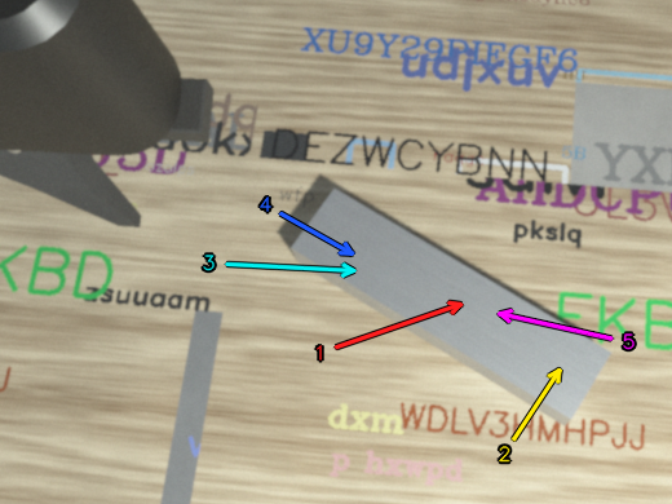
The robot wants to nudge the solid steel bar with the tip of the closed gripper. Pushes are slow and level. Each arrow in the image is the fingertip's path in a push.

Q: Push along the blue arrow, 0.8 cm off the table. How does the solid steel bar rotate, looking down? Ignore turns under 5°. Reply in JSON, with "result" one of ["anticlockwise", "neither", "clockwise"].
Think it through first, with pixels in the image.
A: The push goes from (281, 213) to (351, 253).
In the image, it goes mostly right.
The center of mass is at (448, 306).
The push's line passes through the center of mass.
Pushing right, through the center of mass, slides it with almost no turn.
Answer: {"result": "neither"}
